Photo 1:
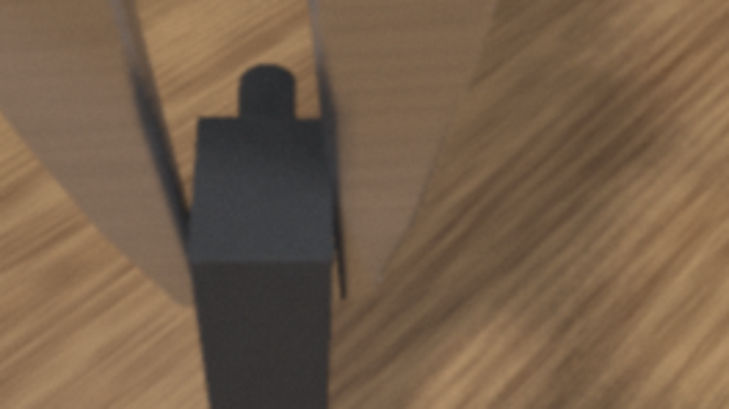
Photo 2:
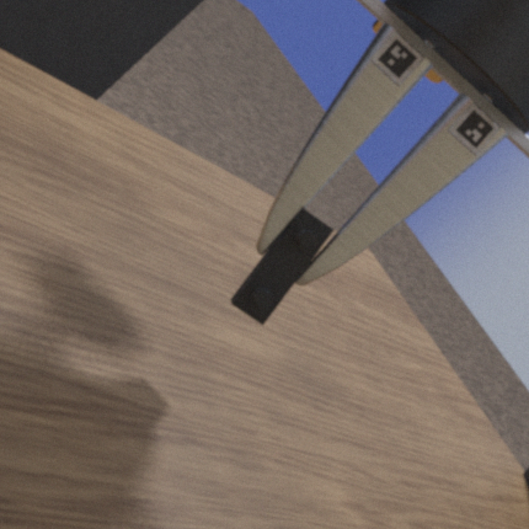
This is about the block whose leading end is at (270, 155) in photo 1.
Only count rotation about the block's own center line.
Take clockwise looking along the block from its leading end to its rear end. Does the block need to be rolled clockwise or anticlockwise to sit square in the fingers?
clockwise

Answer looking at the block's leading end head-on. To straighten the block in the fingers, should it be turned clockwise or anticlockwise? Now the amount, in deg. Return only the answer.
clockwise, 5.0°

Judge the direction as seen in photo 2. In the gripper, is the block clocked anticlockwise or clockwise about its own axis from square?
anticlockwise

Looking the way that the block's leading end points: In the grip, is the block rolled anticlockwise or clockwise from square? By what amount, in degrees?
clockwise, 5.0°

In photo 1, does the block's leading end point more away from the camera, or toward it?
away
